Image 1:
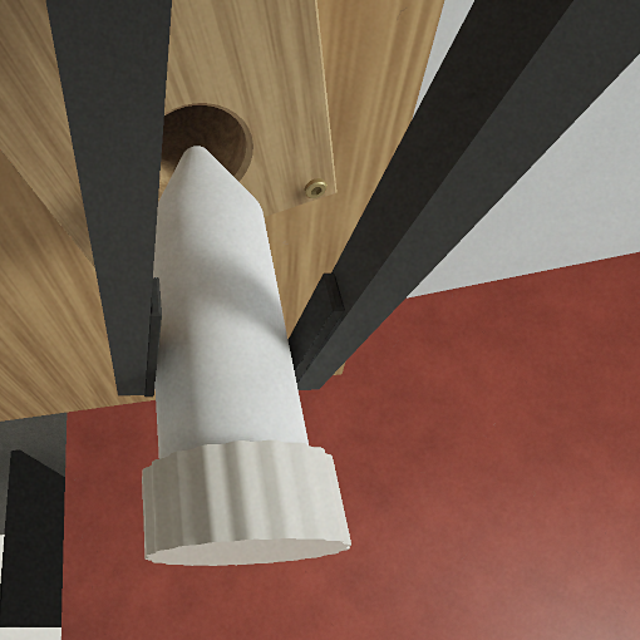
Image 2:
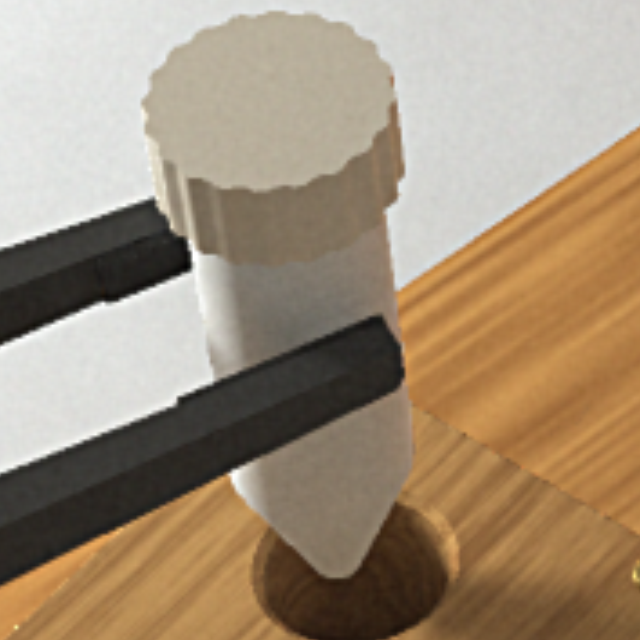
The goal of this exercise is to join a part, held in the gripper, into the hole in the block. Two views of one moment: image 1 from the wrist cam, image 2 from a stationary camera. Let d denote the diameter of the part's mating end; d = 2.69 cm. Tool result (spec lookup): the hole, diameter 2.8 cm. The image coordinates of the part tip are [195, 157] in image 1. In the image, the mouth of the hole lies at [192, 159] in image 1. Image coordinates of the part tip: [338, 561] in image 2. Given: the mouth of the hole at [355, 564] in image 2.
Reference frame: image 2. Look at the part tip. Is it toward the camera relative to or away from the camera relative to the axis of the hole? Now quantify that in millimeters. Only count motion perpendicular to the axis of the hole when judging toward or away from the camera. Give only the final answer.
toward, 1 mm
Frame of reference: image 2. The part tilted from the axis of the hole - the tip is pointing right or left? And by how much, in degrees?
left, 1°
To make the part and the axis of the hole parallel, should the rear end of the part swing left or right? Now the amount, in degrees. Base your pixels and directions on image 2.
left, 1°
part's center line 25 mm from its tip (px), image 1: [204, 232]
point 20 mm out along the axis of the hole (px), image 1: [200, 216]
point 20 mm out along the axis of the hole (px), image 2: [340, 477]
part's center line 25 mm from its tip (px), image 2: [321, 450]
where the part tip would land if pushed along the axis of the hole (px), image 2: [339, 570]
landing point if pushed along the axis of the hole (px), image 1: [194, 151]
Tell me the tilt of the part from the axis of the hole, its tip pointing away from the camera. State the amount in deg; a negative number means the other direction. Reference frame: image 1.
-1
